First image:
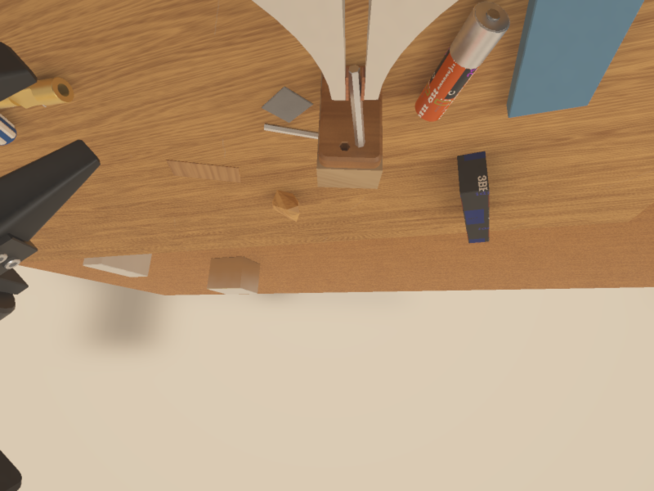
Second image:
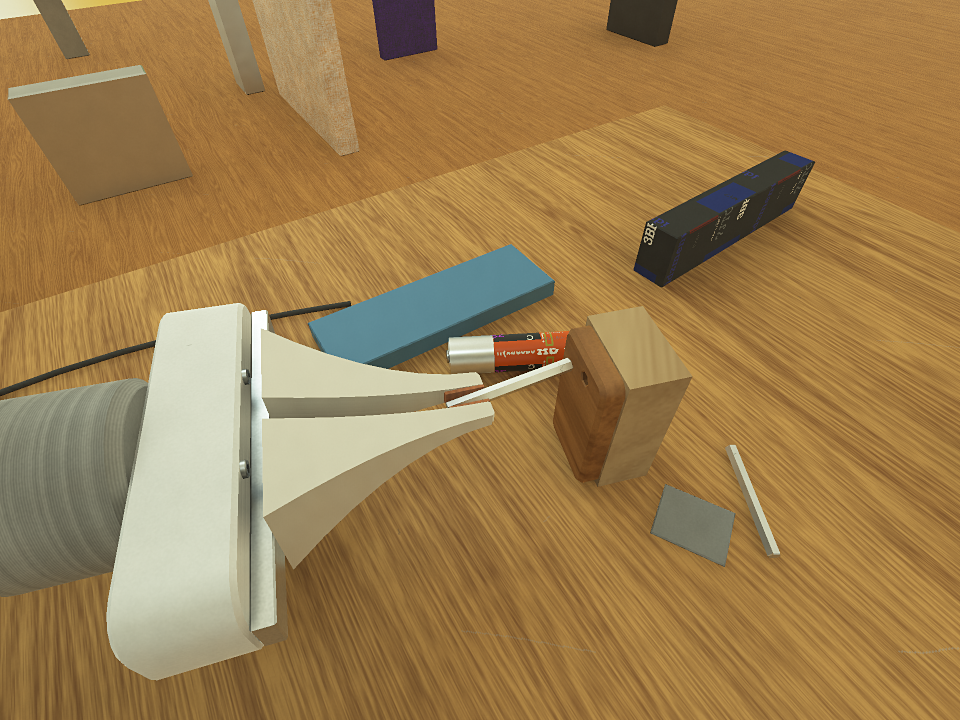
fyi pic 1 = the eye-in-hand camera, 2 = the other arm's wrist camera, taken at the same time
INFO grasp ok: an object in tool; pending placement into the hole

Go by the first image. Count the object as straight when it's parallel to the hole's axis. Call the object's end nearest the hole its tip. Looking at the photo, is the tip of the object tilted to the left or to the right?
To the right.

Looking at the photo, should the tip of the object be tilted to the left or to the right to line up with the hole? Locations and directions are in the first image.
To the left.

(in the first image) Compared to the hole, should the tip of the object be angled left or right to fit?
Left.

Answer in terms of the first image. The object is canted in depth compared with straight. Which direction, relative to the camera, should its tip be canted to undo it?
Away from the camera

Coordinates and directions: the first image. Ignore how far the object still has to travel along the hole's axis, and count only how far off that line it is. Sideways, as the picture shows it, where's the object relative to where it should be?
Too far right

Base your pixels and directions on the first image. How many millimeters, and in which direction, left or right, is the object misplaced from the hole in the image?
7.8 mm, right

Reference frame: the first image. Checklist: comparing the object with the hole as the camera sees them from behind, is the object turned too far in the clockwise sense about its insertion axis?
No

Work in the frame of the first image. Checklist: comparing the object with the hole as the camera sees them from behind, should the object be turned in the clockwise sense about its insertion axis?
Yes

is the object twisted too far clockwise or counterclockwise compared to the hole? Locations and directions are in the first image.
counterclockwise
